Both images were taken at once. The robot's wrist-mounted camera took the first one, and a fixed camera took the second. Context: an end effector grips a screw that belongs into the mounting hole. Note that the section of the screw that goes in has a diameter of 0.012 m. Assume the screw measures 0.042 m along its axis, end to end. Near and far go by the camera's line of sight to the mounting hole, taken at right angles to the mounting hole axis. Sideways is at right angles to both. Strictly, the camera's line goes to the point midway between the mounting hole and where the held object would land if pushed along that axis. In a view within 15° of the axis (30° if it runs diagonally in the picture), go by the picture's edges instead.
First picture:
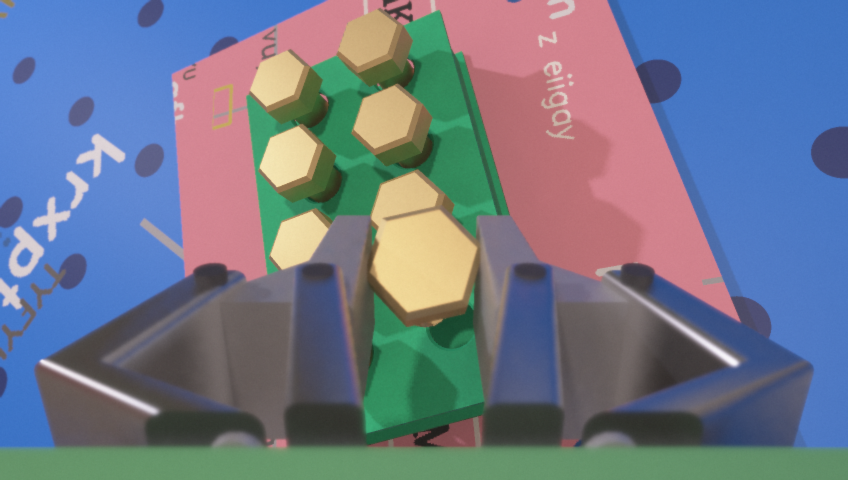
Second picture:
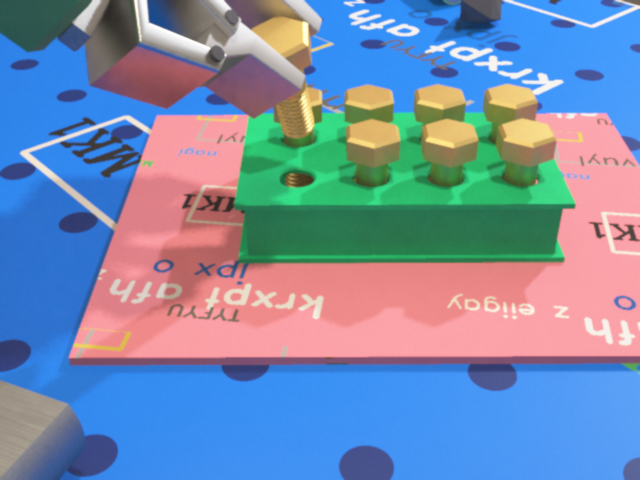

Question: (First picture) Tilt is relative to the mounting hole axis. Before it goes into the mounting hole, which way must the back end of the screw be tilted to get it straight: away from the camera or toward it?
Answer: The back end must be tilted 19° away from the camera.
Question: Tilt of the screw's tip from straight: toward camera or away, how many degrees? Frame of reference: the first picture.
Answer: Away, 19°
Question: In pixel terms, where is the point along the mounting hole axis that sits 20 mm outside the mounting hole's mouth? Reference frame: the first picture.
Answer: [424, 307]
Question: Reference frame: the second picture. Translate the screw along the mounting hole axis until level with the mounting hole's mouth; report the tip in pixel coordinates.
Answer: [299, 177]
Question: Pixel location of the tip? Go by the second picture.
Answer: [298, 127]
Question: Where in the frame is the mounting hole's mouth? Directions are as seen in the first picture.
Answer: [451, 323]
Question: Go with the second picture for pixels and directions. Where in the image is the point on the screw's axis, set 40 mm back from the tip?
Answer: [278, 40]
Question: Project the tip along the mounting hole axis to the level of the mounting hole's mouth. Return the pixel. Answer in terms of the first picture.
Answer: [451, 319]
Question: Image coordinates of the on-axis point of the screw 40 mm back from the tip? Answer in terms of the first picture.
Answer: [423, 262]
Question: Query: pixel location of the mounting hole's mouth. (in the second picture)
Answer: [296, 177]
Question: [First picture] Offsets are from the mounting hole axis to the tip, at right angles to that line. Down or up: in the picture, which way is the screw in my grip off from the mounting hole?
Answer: up
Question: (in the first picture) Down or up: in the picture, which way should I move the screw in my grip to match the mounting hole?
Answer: down
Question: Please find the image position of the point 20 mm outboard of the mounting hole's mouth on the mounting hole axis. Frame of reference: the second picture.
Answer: [295, 128]
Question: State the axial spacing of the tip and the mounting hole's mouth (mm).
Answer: 20.6 mm
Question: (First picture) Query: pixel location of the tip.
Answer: [423, 302]
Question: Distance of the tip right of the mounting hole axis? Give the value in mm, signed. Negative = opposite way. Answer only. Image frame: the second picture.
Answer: 0.9
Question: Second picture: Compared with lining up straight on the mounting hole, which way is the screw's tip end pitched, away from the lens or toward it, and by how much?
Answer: Away from the lens, 19°
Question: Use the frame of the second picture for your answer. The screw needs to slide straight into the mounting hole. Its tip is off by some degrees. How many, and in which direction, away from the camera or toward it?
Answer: 19 degrees, away from the camera.
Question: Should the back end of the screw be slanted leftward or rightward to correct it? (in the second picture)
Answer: It should be slanted rightward.
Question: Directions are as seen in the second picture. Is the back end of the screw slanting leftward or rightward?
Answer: It slants leftward.
